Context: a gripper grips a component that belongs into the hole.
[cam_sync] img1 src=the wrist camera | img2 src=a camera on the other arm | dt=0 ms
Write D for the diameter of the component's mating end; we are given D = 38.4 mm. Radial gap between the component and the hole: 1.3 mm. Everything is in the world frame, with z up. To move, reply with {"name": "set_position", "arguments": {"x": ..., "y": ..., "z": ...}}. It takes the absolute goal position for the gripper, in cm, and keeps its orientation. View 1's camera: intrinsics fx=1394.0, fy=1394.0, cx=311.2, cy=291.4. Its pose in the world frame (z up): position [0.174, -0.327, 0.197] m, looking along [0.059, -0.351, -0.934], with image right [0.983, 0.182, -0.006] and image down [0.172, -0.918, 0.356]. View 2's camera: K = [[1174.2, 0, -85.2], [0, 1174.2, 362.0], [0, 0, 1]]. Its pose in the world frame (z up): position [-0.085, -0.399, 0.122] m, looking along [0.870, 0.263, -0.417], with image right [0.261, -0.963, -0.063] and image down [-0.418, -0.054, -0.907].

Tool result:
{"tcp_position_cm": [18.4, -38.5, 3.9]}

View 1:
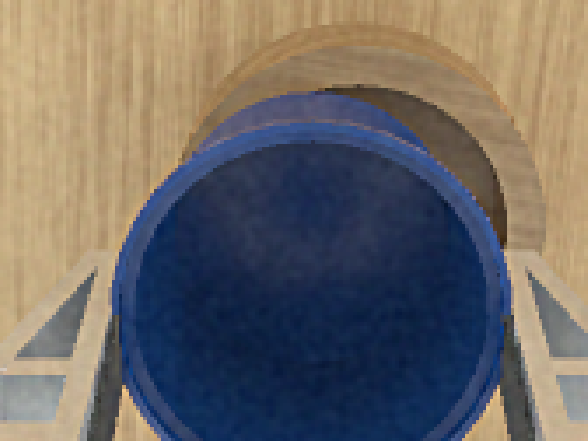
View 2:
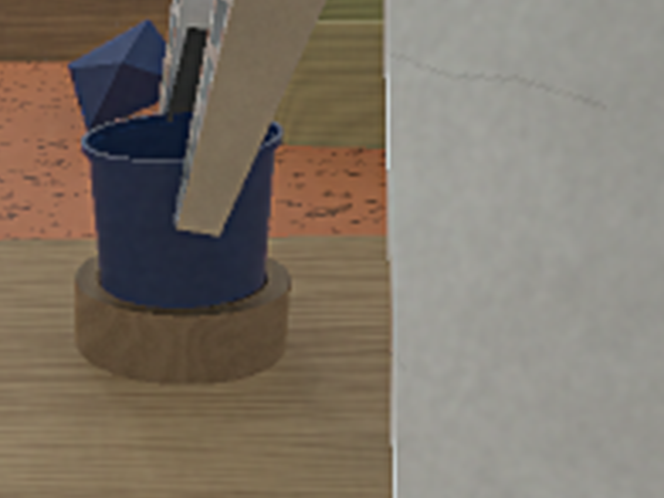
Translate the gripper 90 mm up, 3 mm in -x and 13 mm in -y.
{"name": "set_position", "arguments": {"x": 18.1, "y": -39.8, "z": 12.9}}
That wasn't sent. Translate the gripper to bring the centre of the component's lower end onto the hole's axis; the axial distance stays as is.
{"name": "set_position", "arguments": {"x": 19.0, "y": -38.5, "z": 3.9}}
